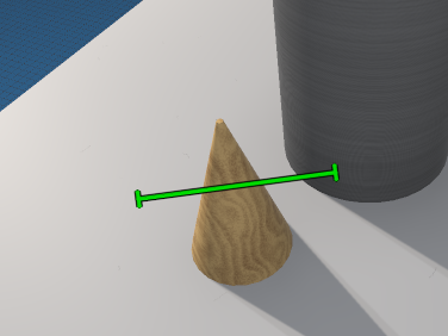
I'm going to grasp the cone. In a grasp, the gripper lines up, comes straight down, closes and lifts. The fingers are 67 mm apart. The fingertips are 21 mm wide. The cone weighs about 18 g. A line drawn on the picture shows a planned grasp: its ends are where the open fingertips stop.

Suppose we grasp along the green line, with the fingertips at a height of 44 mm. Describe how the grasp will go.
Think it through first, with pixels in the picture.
Open fingertips: (138, 199) and (335, 172)
Way in: clear.
The fingers overlap it by 21 mm from their tips.
Width at the pads: 14 mm
Once gripped, the pads press on it about 15° from head-on.
Weight: about 18 g
Center of mass: (237, 215), 3 mm horizontally from the middle of where it's gripped
The pads can hold that.
Answer: It's held firmly, and lifts cleanly.
